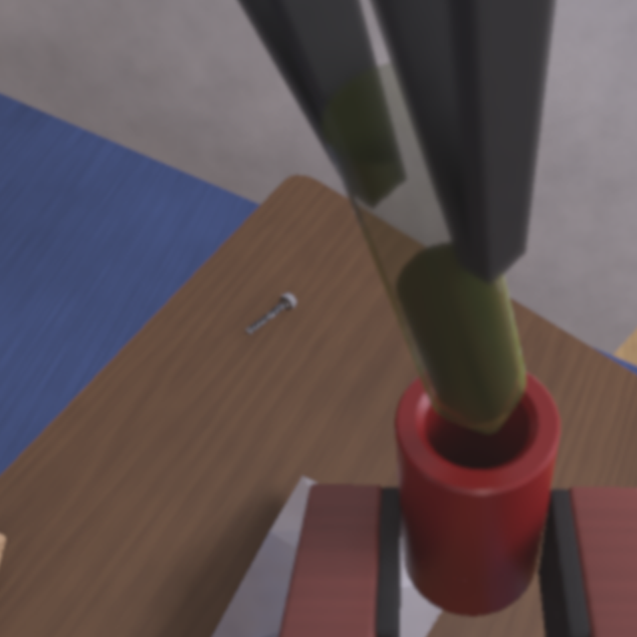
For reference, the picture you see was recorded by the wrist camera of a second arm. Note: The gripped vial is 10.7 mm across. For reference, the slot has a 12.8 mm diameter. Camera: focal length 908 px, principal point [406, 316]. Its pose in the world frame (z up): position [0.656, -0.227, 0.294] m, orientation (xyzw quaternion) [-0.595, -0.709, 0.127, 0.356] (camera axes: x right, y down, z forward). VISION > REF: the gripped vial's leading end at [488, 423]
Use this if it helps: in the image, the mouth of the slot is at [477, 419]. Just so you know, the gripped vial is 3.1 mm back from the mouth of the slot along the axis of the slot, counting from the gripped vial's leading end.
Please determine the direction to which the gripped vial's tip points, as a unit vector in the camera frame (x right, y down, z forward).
[0.22, 0.57, 0.79]
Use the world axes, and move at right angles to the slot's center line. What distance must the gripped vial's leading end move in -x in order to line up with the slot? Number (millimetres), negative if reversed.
2.6
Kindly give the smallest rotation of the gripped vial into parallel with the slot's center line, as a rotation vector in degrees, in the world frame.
[-11, -5, -2]
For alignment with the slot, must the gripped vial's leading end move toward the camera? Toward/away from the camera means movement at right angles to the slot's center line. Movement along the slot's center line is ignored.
No
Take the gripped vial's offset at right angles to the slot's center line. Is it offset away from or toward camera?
Toward
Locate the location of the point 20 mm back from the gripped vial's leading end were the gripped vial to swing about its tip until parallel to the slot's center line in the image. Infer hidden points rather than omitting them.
[496, 307]
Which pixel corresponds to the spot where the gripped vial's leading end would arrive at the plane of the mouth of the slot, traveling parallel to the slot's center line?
[487, 438]
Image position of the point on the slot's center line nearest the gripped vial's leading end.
[477, 404]
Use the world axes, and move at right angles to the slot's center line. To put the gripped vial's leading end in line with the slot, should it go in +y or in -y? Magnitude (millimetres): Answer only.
1.1 mm -y
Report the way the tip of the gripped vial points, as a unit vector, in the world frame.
[-0.10, 0.54, -0.83]
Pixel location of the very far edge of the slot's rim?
[479, 376]
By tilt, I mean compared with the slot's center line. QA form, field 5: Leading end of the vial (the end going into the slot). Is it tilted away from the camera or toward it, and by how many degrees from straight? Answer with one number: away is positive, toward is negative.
7°
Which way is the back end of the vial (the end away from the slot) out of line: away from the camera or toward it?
Toward it
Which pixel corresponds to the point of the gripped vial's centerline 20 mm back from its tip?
[458, 325]
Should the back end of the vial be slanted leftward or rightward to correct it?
It should be slanted rightward.
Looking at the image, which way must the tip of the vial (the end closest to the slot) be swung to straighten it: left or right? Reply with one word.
left
